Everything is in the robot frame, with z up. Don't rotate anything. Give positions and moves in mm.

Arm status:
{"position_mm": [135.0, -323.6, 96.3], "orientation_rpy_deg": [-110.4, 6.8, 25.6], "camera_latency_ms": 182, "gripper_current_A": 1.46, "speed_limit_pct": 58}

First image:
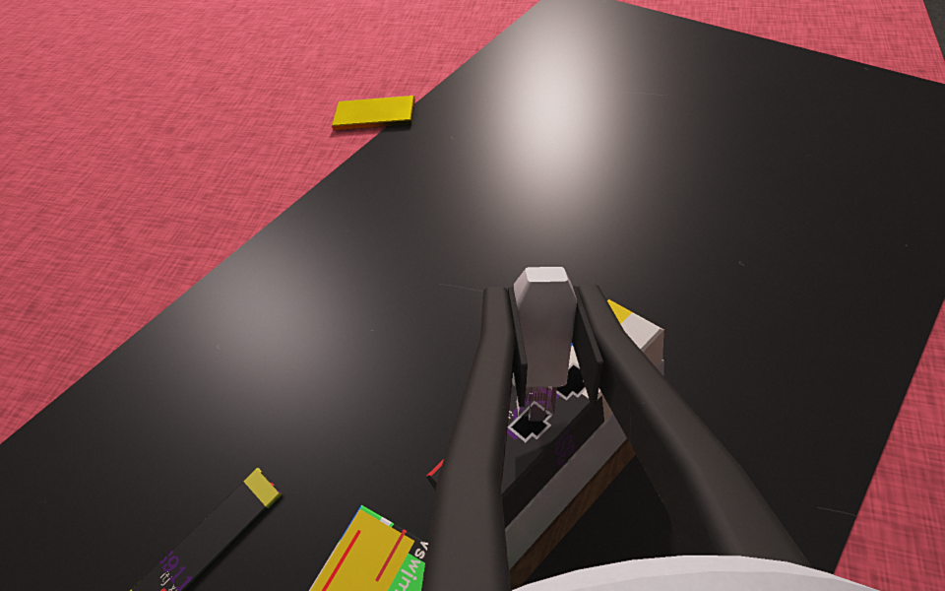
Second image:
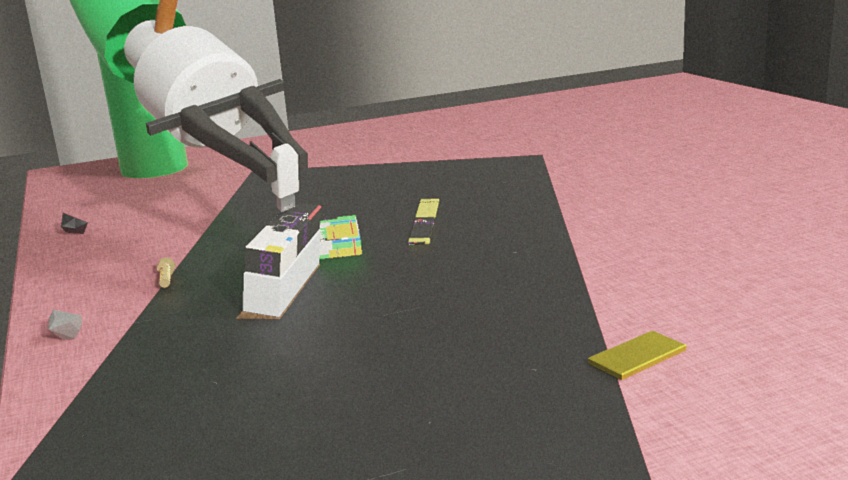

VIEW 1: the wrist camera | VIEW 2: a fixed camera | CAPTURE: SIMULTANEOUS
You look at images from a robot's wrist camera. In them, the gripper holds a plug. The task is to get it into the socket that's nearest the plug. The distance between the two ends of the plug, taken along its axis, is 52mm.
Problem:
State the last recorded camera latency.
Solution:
182 ms
